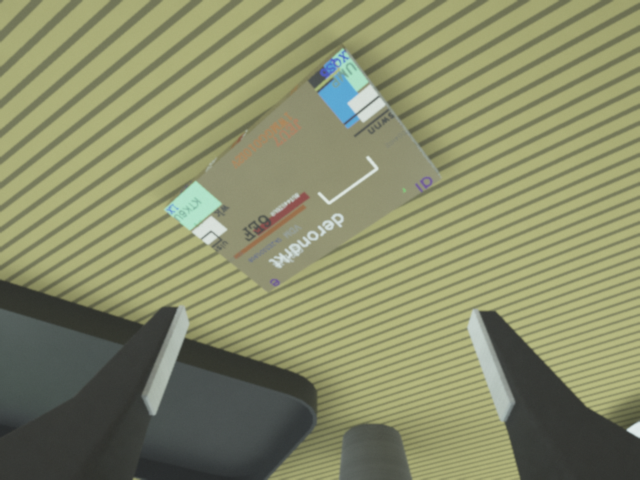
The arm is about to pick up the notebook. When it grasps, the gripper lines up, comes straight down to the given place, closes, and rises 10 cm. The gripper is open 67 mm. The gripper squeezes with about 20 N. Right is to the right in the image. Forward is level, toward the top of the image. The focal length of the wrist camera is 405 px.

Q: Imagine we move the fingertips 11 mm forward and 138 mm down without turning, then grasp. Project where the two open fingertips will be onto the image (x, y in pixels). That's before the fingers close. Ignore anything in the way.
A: (261, 94) and (396, 95)

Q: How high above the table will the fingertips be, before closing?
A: 5 mm

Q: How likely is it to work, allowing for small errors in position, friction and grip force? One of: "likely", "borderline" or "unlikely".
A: unlikely
